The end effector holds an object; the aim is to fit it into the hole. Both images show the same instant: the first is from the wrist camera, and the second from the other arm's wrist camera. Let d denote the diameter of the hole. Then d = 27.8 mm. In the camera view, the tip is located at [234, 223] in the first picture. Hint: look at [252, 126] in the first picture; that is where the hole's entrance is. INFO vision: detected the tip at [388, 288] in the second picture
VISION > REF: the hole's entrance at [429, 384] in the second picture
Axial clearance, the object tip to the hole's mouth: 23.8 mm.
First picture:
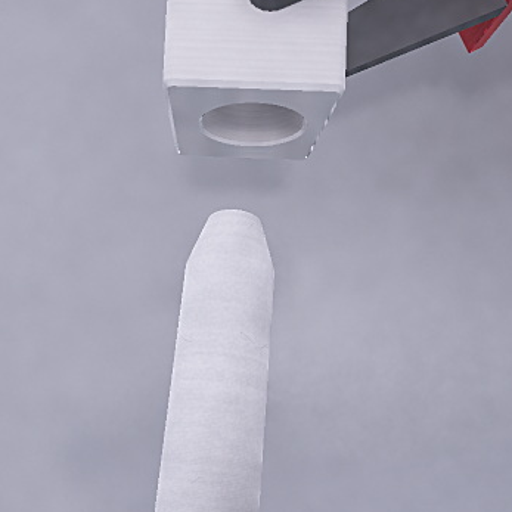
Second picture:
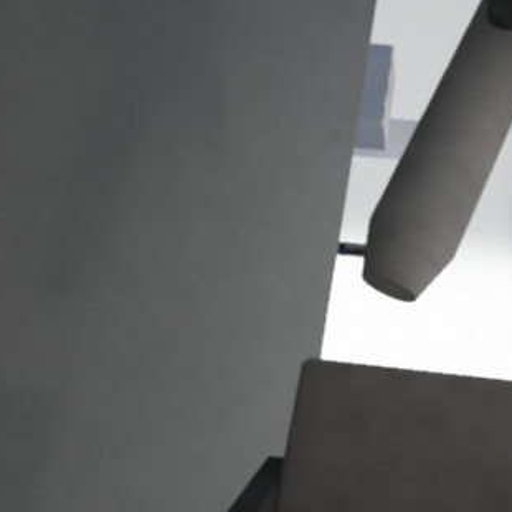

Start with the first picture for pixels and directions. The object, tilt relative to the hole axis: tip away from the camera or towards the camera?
away
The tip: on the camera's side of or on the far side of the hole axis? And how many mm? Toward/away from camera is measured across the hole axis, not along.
far side, 13.5 mm
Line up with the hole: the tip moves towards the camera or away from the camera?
towards
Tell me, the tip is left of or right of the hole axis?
left
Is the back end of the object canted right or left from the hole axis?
left
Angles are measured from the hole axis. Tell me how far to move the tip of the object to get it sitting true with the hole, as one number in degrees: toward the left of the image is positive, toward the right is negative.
2°
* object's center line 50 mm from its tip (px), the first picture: [218, 391]
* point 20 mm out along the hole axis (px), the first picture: [249, 198]
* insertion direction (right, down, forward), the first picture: [0.05, -1.00, 0.06]
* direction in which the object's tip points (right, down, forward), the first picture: [0.11, -0.94, 0.33]
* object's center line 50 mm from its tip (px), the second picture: [458, 140]
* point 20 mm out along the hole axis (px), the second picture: [438, 303]
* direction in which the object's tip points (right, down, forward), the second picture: [-0.40, 0.84, -0.37]
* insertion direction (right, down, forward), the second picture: [-0.13, 0.92, -0.38]
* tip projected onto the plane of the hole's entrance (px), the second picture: [375, 380]
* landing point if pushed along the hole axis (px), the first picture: [237, 144]
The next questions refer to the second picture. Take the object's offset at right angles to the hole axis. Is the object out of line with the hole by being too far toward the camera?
No
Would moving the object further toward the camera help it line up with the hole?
Yes
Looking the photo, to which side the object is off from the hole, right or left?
Left
